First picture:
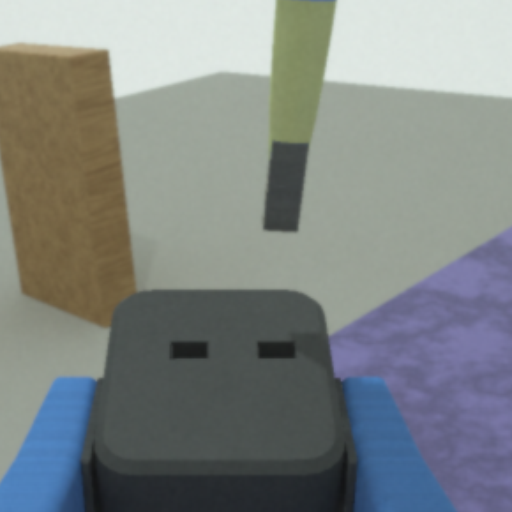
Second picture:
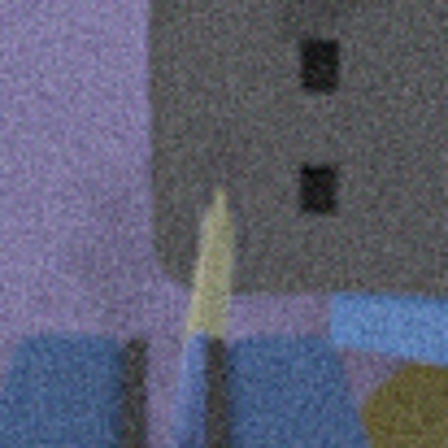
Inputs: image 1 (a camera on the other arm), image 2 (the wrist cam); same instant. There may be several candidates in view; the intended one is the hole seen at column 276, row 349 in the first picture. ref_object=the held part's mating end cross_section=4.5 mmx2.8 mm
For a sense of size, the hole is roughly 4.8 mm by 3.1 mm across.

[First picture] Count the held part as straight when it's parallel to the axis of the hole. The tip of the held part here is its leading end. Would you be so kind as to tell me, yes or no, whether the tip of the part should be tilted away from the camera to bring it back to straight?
Yes
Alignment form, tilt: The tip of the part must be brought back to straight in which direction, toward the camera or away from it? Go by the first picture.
The tip must be brought back 5° away from the camera.
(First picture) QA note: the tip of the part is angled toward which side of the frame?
Left
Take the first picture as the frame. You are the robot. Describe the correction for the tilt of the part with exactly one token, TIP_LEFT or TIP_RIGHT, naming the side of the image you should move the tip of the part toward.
TIP_RIGHT
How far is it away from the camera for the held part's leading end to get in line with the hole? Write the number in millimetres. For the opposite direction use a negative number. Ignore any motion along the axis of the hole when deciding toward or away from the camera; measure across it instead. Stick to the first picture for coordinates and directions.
-7.4
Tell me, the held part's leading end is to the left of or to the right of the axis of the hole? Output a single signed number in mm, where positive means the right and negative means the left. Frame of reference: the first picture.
-0.4
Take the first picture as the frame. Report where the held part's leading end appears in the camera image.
(279, 226)
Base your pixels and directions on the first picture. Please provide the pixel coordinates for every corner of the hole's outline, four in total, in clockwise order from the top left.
(257, 341), (294, 341), (295, 357), (258, 357)
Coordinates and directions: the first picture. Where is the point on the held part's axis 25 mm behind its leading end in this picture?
(301, 39)
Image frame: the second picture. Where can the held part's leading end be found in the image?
(230, 157)
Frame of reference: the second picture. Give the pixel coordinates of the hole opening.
(320, 66)
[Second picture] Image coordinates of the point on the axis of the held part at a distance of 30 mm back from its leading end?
(200, 379)
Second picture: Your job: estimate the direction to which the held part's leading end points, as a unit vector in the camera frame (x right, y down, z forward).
[0.08, -0.36, 0.93]
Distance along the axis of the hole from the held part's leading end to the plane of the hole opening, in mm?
14.5 mm
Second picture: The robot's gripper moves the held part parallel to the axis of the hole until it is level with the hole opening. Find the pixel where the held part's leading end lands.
(227, 64)
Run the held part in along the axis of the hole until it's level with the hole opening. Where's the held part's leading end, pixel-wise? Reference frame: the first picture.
(275, 313)
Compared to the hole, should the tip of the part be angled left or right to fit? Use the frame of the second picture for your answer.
Left.
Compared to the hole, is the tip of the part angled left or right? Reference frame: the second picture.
Right.
